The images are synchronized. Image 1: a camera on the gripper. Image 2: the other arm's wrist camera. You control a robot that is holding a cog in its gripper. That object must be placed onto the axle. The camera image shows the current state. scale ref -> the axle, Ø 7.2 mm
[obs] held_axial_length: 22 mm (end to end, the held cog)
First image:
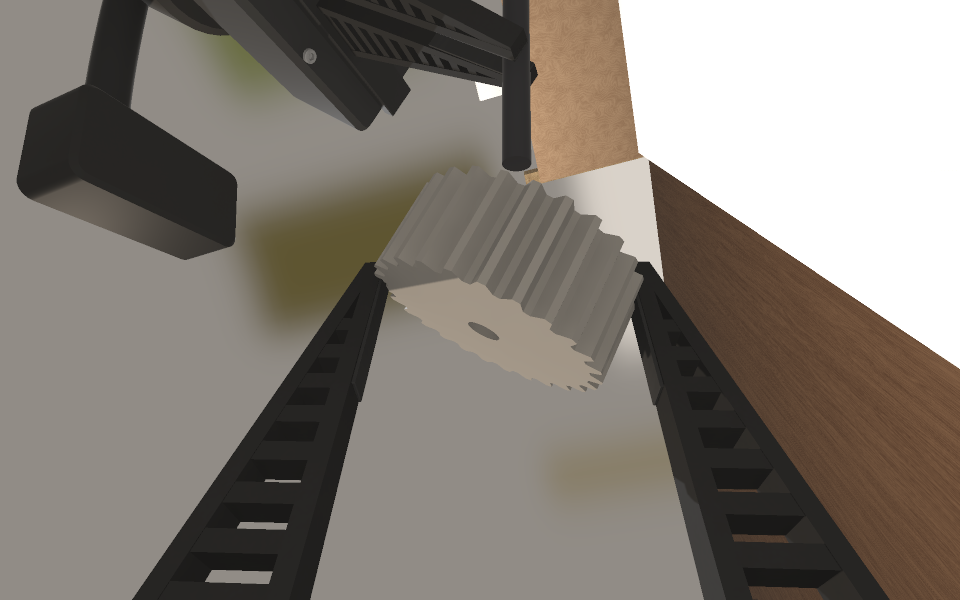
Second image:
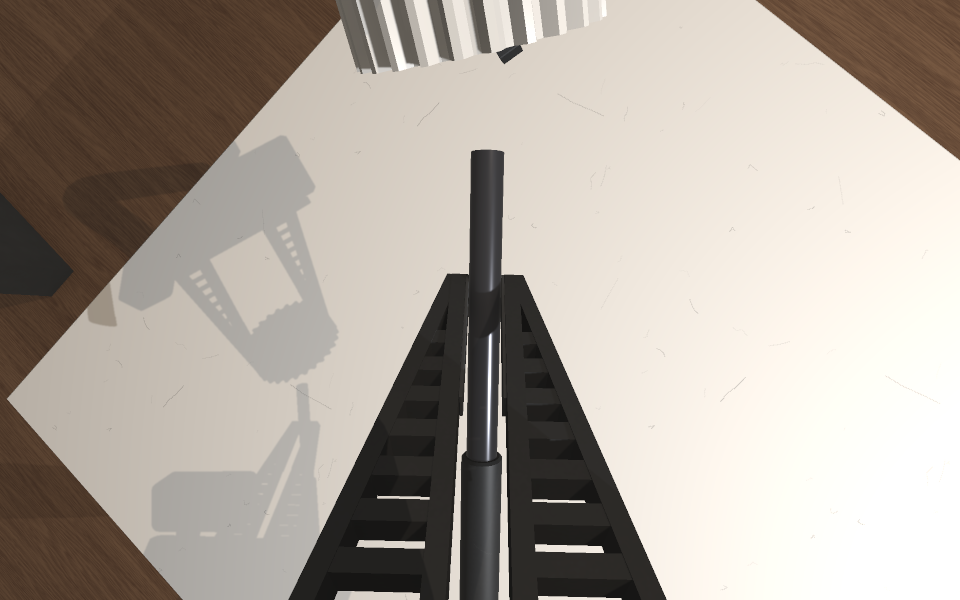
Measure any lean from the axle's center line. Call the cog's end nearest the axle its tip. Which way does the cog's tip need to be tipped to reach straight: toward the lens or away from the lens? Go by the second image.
Toward the lens, by 24°.
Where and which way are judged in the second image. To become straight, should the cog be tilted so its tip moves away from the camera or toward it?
It should be tilted so its tip moves toward the camera.
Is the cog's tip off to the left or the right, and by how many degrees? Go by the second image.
The right, 12°
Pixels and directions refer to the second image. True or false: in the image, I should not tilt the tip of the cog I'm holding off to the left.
False
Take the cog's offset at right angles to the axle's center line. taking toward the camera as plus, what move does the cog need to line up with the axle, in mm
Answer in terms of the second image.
+3 mm
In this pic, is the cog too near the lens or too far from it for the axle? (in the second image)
Too far
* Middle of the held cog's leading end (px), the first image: [527, 248]
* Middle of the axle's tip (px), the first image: [516, 163]
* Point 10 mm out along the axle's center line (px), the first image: [516, 201]
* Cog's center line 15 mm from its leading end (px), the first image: [497, 304]
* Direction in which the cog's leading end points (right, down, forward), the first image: [0.46, -0.84, 0.30]
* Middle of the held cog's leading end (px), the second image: [478, 41]
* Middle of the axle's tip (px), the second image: [487, 152]
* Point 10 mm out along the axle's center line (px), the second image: [488, 103]
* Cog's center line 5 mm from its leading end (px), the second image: [473, 15]
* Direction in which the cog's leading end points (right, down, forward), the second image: [0.20, 0.83, 0.52]
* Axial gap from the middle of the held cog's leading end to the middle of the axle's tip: 23 mm
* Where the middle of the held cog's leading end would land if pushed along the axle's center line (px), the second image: [476, 154]
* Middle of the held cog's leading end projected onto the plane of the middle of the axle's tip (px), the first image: [526, 157]
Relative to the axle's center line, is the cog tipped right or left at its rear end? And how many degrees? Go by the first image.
26° left
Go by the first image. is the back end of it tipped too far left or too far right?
left
